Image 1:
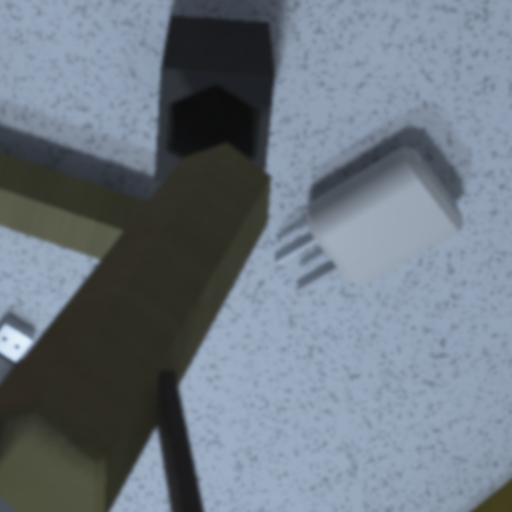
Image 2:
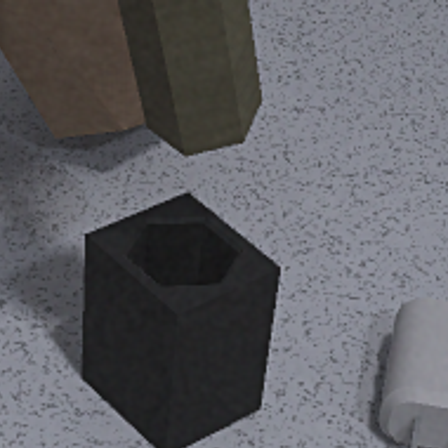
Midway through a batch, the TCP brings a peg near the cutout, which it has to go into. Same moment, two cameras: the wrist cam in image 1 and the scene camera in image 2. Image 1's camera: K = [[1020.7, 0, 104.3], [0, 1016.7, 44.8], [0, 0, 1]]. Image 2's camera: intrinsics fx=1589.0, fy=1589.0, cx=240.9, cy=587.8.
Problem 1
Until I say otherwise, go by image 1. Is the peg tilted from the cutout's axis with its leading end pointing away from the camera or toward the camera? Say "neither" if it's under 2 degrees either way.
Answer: neither
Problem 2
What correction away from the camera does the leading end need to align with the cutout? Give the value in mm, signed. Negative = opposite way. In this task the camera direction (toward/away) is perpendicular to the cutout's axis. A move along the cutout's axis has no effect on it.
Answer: 0.3
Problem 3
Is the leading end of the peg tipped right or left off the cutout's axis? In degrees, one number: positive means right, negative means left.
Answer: 17
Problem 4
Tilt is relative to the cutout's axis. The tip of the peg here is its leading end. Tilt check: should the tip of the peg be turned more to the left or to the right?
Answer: left
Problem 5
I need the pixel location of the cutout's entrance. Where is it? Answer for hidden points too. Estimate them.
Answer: (213, 130)
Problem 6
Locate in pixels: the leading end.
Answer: (226, 188)
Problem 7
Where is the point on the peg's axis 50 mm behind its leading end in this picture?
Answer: (154, 296)
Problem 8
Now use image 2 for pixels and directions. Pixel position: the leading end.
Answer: (205, 117)
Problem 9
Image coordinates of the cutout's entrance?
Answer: (183, 250)
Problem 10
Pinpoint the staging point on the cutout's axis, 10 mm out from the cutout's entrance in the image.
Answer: (186, 215)
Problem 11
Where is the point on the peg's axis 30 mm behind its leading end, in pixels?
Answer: (184, 7)
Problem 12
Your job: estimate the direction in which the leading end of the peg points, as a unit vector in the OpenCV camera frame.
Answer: [0.12, 0.49, 0.86]
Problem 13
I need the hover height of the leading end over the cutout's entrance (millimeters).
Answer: 34.3 mm
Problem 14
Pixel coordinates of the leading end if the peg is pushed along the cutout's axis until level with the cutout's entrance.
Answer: (193, 244)
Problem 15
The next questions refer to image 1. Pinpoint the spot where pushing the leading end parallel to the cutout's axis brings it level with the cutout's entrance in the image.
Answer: (226, 129)
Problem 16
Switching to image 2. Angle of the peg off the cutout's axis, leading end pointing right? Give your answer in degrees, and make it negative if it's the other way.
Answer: 12
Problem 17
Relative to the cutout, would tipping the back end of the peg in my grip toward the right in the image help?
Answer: Yes
